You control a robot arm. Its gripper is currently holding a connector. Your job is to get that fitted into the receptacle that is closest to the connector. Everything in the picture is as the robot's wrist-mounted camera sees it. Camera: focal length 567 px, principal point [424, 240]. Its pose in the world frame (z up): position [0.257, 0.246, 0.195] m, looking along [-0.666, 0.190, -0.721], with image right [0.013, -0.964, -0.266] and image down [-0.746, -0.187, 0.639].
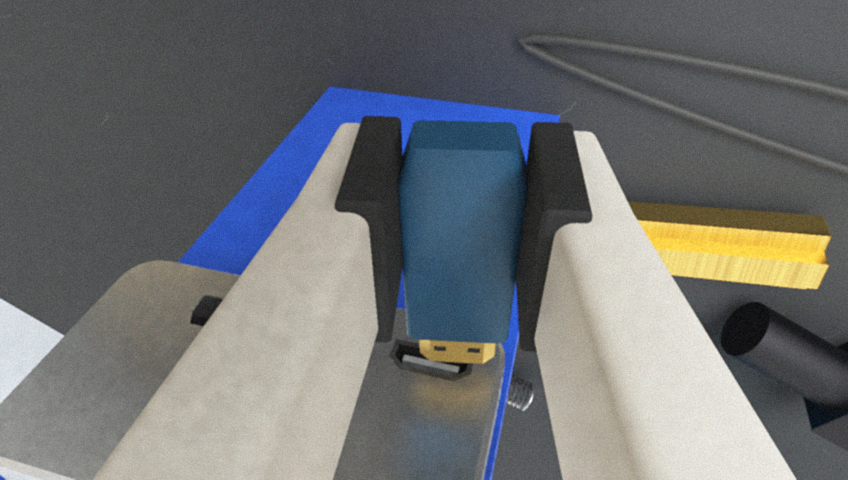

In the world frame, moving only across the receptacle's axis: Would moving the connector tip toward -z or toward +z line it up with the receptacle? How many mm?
0.2 mm +z

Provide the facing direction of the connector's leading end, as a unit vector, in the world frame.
[-1.00, -0.03, -0.03]

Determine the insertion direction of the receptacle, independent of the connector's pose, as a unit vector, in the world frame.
[-1.00, -0.02, 0.00]

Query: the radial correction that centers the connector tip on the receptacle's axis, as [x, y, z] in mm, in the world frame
[-0.1, 5.1, 0.2]

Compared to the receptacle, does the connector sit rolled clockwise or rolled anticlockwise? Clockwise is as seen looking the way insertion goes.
Anticlockwise

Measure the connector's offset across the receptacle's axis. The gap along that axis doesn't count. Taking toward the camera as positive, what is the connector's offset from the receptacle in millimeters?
0.9 mm

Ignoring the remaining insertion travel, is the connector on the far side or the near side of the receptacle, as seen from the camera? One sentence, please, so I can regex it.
It is on the near side.

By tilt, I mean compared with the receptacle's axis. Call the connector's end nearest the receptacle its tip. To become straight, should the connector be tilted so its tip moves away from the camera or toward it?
It should be tilted so its tip moves toward the camera.

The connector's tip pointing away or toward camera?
away

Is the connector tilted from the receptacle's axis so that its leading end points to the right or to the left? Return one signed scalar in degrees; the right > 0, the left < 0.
1

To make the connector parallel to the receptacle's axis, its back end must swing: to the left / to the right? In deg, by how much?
1° right

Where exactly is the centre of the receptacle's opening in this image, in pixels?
[430, 361]

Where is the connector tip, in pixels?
[456, 353]

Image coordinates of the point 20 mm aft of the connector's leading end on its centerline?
[459, 281]

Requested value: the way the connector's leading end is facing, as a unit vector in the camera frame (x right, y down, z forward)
[0.02, 0.73, 0.69]

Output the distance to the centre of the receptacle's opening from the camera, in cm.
11.4 cm

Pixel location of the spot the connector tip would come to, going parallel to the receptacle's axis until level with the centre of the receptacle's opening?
[456, 365]

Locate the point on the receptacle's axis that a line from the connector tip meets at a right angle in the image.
[430, 348]
